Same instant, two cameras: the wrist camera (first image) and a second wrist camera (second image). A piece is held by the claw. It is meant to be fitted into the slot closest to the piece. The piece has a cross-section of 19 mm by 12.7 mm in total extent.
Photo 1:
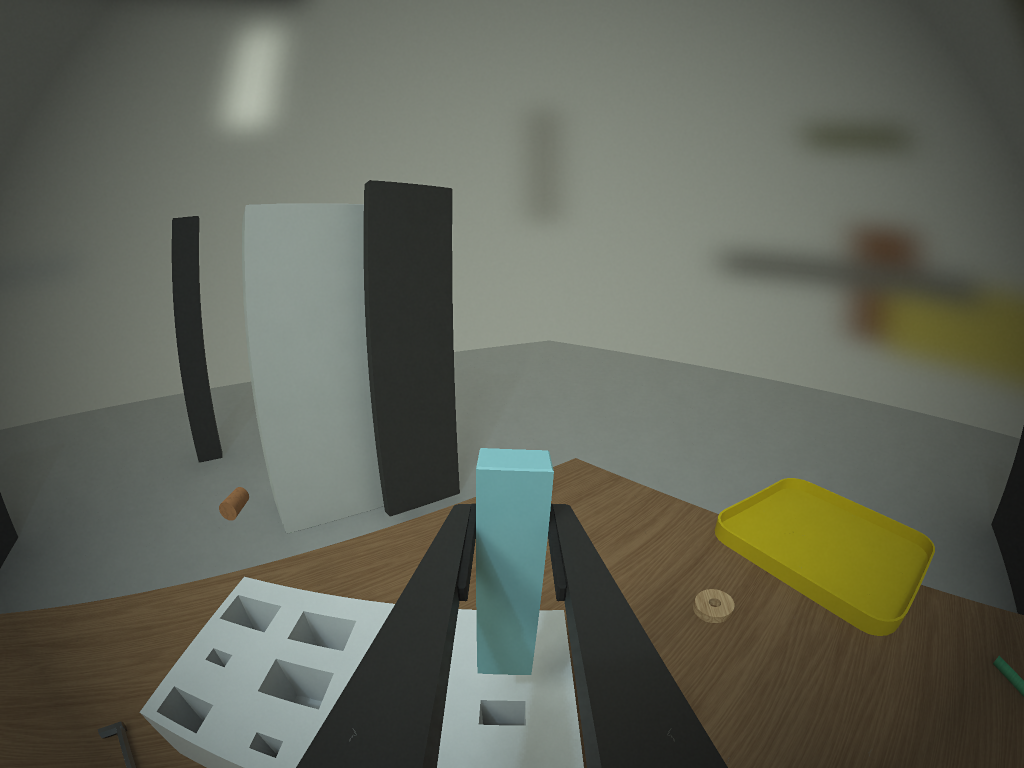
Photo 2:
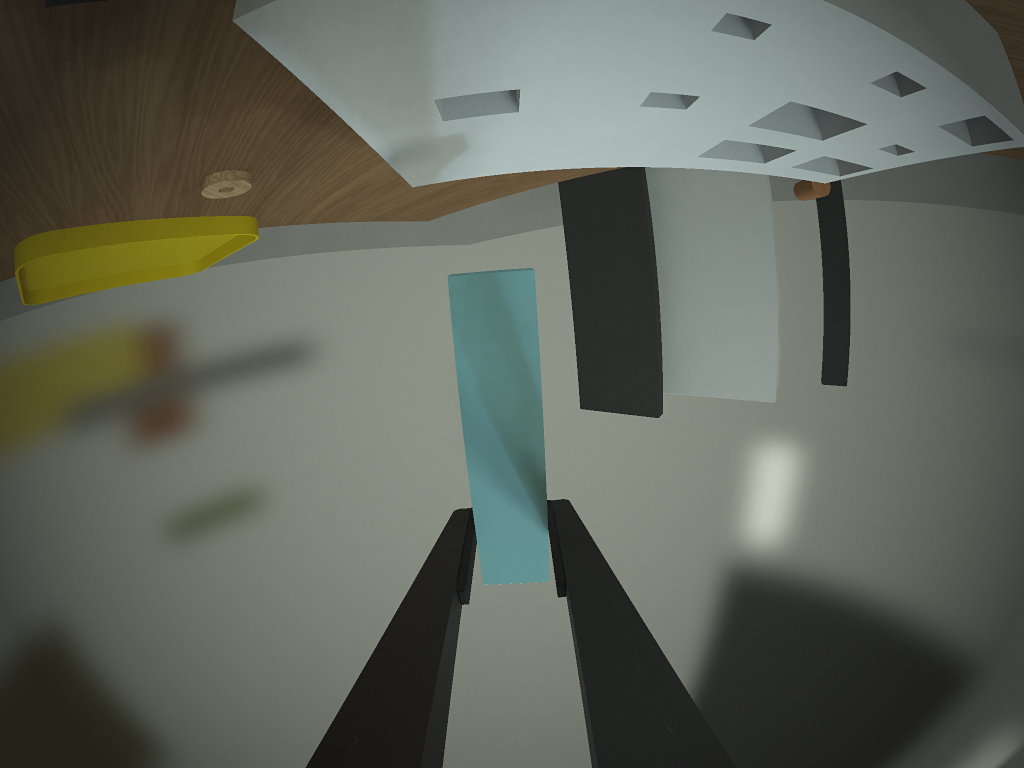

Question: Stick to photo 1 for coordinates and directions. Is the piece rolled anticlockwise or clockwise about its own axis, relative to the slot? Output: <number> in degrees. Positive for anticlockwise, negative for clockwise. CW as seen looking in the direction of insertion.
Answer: 0.5

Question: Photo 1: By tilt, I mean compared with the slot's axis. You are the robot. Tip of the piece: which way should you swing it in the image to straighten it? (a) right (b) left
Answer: a

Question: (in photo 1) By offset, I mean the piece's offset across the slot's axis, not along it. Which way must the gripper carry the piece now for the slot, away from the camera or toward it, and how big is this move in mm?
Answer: Away from the camera, 1.6 mm.
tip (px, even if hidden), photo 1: [504, 662]
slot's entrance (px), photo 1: [502, 712]
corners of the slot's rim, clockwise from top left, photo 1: [480, 699], [525, 700], [525, 725], [478, 724]
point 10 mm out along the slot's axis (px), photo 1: [502, 702]
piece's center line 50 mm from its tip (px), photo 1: [509, 562]
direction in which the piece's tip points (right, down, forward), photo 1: [-0.04, 0.97, 0.24]
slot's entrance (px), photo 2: [479, 105]
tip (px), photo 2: [492, 271]
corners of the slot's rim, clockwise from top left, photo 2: [434, 100], [520, 89], [518, 112], [442, 121]
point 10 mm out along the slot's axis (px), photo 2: [483, 140]
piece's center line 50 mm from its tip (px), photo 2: [507, 469]
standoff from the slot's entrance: 43.2 mm
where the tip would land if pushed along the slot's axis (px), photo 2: [472, 103]
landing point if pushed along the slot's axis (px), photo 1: [505, 715]
